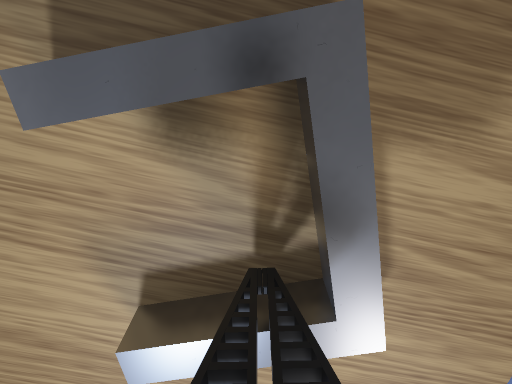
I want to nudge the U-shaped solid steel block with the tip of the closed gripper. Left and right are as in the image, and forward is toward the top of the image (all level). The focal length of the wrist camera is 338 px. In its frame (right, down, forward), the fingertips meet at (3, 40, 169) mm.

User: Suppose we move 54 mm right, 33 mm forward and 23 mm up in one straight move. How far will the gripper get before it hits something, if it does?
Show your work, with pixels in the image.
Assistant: Path of the gripper's tip: (261, 271) to (396, 233)
Height above the table: 10 mm to 33 mm
After 24 mm, a finger hits the U-shaped solid steel block at (331, 272).
Answer: About 24 mm

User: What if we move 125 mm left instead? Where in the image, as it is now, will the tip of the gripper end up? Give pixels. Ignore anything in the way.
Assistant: (12, 271)
